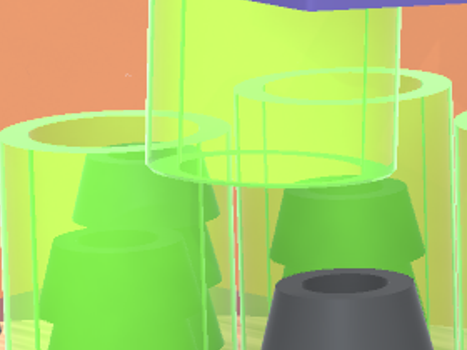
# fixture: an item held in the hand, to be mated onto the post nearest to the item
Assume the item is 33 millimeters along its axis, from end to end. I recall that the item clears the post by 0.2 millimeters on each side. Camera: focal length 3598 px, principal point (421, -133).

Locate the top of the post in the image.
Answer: (344, 283)

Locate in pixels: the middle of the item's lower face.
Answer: (270, 168)

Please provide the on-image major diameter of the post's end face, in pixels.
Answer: 138 px

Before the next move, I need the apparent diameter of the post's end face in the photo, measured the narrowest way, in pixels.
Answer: 31 px

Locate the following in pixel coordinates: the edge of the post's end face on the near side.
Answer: (345, 299)

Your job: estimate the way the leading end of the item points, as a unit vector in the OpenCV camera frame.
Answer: [-0.03, 1.00, 0.07]

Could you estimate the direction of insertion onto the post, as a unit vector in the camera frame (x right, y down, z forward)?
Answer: [0.02, 0.99, 0.11]

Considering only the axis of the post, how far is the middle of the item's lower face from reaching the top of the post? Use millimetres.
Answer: 9.6 mm

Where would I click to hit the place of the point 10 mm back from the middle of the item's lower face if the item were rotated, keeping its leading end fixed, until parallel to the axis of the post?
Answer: (266, 33)

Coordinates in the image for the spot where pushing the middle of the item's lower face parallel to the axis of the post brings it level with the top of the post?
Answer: (274, 296)

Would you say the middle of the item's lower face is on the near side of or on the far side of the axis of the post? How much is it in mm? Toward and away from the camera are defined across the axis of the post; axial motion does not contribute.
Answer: near side, 3.5 mm

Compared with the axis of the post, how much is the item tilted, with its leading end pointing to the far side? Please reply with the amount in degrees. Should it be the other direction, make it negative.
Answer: -2

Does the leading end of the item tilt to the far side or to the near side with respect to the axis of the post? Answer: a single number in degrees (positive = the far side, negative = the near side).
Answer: -2

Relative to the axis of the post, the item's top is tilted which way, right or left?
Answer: right
